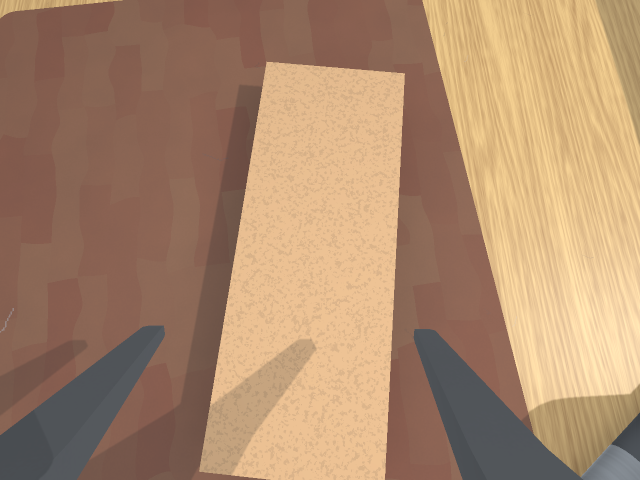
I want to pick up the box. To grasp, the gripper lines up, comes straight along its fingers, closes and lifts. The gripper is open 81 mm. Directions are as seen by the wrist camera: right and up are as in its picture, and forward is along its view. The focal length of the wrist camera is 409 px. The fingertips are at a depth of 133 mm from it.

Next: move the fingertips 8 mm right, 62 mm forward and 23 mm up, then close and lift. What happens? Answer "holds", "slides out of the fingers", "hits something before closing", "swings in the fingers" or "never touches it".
holds

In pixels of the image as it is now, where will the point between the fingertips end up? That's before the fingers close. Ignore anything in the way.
[316, 254]

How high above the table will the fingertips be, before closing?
14 mm

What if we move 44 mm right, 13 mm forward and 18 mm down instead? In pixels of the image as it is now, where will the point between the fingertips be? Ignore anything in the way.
[416, 374]

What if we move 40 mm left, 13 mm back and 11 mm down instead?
[150, 377]

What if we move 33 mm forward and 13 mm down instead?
[295, 346]

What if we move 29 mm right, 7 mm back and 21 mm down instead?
[382, 405]

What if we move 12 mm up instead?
[289, 295]

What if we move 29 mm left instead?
[198, 331]
